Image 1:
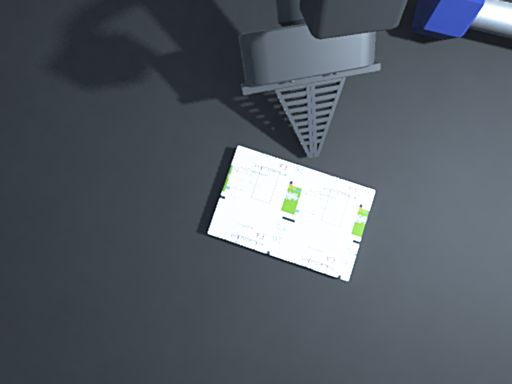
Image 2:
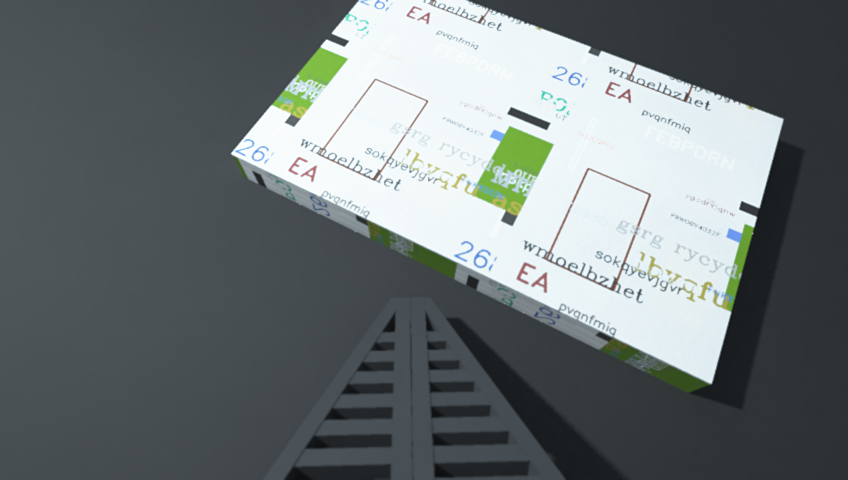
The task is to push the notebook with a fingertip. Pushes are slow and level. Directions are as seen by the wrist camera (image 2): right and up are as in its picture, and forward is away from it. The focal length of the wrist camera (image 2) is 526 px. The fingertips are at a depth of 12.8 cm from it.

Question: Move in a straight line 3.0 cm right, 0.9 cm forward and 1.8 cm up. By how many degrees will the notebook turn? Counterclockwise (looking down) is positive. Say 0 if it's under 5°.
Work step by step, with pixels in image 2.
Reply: The push goes from (410, 308) to (525, 234).
In image 2, it goes mostly right.
The center of mass is at (512, 147).
The push's line passes below the center of mass.
Pushing right, below the center of mass, turns it counterclockwise.
Answer: 14

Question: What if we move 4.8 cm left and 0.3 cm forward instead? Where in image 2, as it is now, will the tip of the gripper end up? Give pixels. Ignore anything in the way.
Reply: (217, 306)

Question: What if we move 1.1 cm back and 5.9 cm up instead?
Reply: (409, 51)

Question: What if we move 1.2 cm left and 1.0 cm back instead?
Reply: (354, 315)
